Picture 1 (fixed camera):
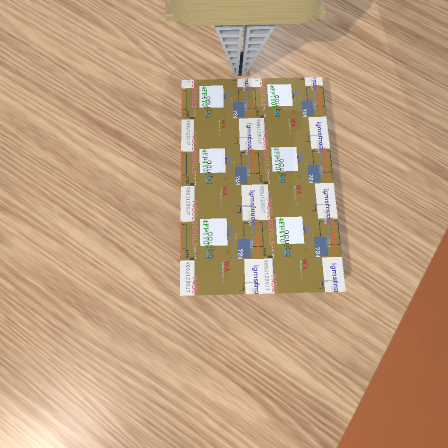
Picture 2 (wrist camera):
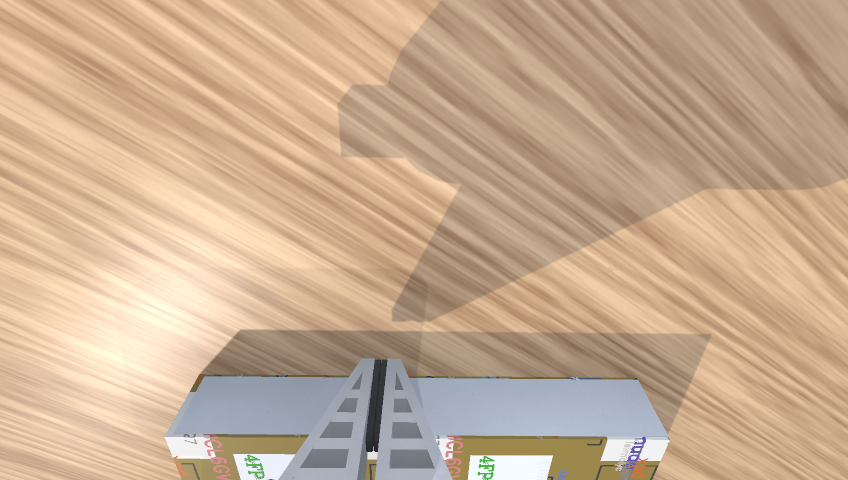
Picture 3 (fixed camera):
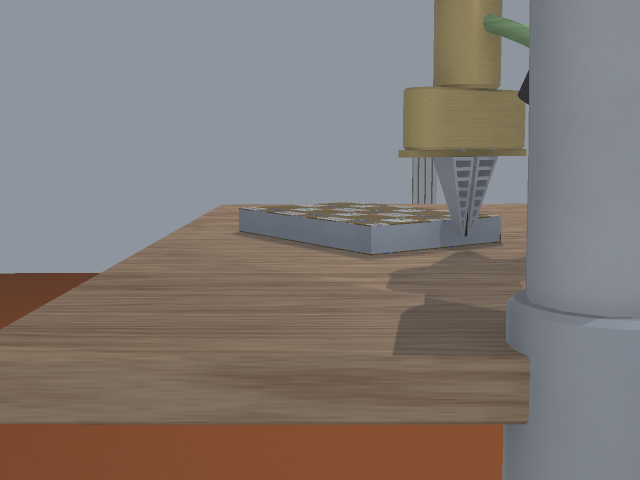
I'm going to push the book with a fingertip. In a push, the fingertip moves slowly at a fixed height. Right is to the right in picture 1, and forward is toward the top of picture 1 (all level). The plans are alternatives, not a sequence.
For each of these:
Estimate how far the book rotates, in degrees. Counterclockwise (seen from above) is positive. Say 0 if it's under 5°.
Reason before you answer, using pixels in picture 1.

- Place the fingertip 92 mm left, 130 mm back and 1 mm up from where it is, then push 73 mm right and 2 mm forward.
Center of mass: (255, 181)
Path: (150, 185) to (222, 183)
Looking along the push, its line passes 1 mm right of the center of mass.
That leaves almost no lever to turn it.
Answer: 0

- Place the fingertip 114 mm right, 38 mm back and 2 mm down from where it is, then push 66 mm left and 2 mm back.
Center of mass: (255, 181)
Path: (344, 105) to (283, 106)
Looking along the push, its line passes 86 mm right of the center of mass.
Pushing on the right turns it counterclockwise.
Answer: 16

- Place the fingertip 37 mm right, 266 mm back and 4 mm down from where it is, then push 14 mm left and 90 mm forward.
Center of mass: (255, 181)
Path: (282, 326) to (264, 231)
The line of the push goes through the center of mass.
That leaves almost no lever to turn it.
Answer: 0

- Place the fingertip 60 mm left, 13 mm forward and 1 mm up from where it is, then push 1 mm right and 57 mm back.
Center of mass: (255, 181)
Path: (185, 63) to (185, 109)
Looking along the push, its line passes 72 mm right of the center of mass.
Pushing on the right turns it counterclockwise.
Answer: 6

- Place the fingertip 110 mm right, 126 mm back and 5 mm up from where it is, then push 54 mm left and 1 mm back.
Center of mass: (255, 181)
Path: (351, 180) to (297, 181)
Looking along the push, its line passes 2 mm left of the center of mass.
That leaves almost no lever to turn it.
Answer: 0

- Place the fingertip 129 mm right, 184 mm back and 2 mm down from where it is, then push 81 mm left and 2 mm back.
Center of mass: (255, 181)
Path: (372, 238) to (291, 240)
Looking along the push, its line passes 61 mm left of the center of mass.
Pushing on the left turns it clockwise.
Answer: -17

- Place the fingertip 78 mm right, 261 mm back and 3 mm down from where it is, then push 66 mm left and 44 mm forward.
Center of mass: (255, 181)
Path: (326, 320) to (254, 272)
Looking along the push, its line passes 77 mm left of the center of mass.
Pushing on the left turns it clockwise.
Answer: -10

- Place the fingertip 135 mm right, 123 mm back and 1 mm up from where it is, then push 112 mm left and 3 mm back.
Center of mass: (255, 181)
Path: (374, 178) to (264, 181)
The line of the push goes through the center of mass.
That leaves almost no lever to turn it.
Answer: 0
